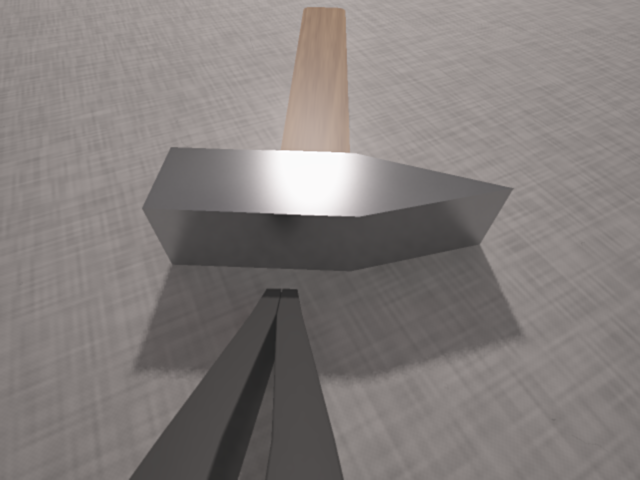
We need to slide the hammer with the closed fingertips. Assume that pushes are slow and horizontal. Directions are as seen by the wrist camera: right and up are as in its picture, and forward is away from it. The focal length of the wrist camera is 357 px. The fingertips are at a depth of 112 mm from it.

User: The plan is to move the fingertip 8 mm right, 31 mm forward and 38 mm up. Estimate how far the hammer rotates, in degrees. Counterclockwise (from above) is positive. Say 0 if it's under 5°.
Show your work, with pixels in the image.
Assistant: The push goes from (282, 307) to (309, 196).
In the image, it goes mostly up.
The center of mass is at (303, 197). Projected to the push's height, it's at (303, 213).
The push's line passes through the center of mass.
Pushing up, through the center of mass, slides it with almost no turn.
Answer: 0

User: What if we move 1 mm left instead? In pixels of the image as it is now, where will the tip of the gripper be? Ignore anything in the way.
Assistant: (278, 307)

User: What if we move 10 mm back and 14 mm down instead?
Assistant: (278, 364)
